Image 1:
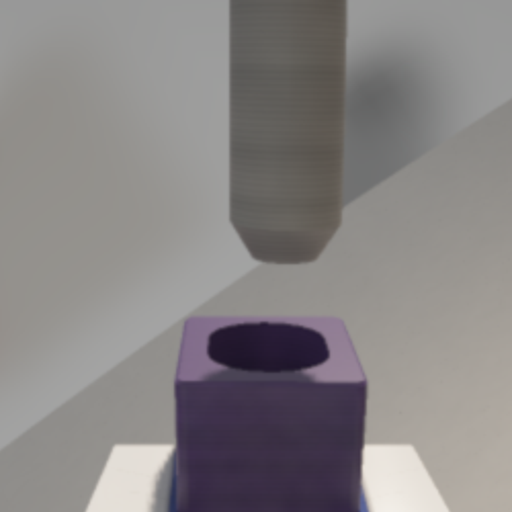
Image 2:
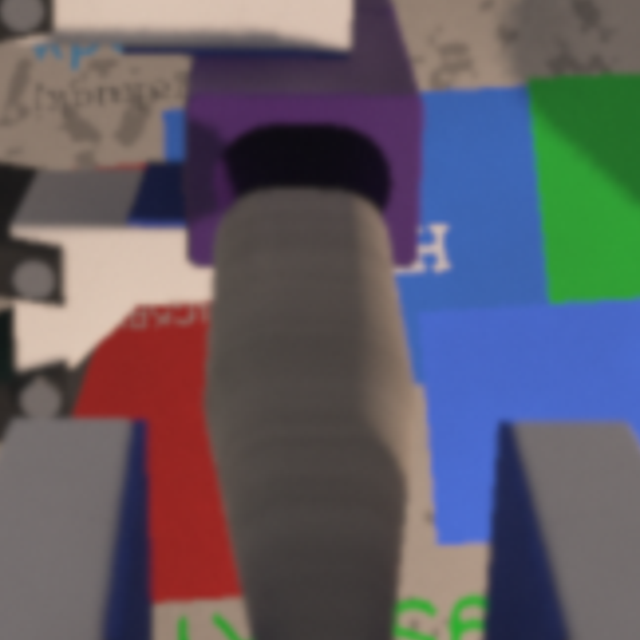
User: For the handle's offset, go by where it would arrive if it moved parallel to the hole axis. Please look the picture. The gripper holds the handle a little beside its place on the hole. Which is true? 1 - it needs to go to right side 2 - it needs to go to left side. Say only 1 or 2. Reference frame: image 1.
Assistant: 2

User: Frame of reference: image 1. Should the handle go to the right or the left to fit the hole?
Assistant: It should go to the left.
